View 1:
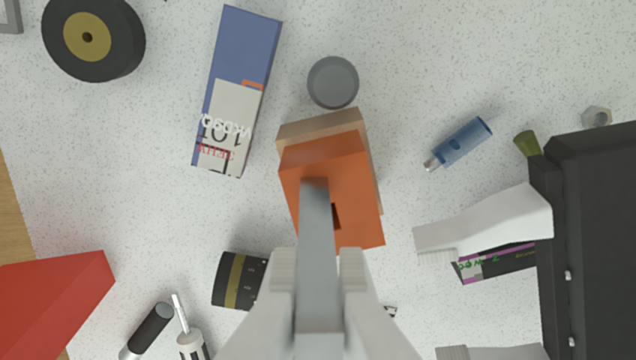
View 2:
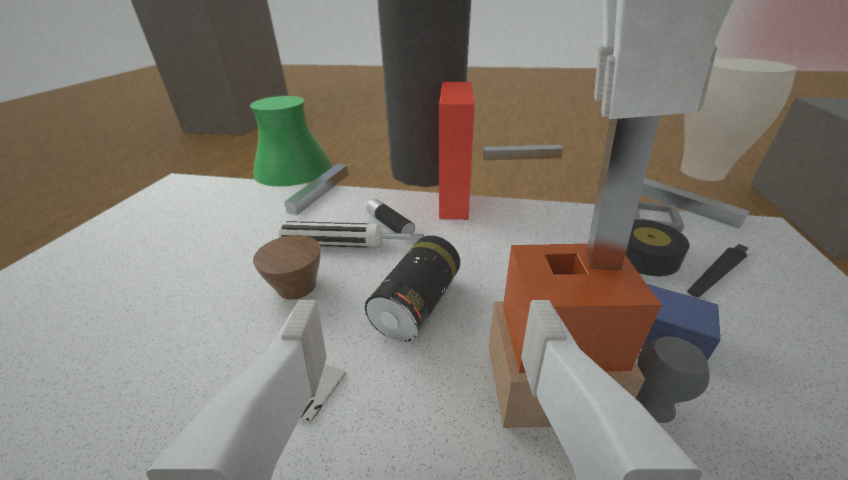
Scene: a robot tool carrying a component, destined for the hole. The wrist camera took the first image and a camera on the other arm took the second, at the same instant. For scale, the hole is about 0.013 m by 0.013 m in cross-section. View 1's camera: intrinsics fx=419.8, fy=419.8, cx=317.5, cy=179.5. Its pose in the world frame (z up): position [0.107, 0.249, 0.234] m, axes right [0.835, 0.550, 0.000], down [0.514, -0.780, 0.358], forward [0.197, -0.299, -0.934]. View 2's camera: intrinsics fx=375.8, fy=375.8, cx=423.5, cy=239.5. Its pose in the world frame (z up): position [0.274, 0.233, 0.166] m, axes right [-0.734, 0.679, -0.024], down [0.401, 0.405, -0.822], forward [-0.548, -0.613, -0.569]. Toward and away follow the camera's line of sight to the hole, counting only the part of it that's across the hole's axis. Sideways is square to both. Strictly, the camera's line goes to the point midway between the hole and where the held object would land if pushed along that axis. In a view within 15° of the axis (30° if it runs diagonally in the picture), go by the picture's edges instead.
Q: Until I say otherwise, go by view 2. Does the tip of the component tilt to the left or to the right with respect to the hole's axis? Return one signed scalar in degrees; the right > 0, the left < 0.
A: 4

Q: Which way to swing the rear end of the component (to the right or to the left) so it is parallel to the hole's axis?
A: Right

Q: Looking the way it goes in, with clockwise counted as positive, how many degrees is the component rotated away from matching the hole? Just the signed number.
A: +14

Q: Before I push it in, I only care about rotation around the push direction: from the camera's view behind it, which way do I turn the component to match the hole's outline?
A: Counterclockwise

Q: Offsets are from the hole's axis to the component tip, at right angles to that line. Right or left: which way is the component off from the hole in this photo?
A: It's off to the right.

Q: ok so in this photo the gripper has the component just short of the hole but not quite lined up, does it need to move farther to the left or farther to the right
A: farther to the left

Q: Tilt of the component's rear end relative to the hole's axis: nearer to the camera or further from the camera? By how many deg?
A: Nearer, 2°

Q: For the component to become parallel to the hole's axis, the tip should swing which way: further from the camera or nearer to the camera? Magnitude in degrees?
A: Nearer, 2°

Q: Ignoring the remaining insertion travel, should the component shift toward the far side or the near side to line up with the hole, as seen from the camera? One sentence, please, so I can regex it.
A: It should shift toward the near side.

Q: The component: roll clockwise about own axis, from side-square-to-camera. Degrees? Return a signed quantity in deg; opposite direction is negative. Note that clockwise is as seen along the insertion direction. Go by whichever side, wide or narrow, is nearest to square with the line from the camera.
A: -14
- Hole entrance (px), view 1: (323, 219)
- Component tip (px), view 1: (314, 189)
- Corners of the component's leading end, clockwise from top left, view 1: (300, 176), (327, 176), (327, 200), (300, 201)
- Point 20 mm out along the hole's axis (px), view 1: (324, 242)
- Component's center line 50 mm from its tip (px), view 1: (316, 261)
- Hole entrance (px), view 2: (565, 263)
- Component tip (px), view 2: (603, 260)
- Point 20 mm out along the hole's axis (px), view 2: (576, 220)
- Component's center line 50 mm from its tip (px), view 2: (628, 139)
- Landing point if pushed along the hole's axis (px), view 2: (602, 261)
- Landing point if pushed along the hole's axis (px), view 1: (314, 188)
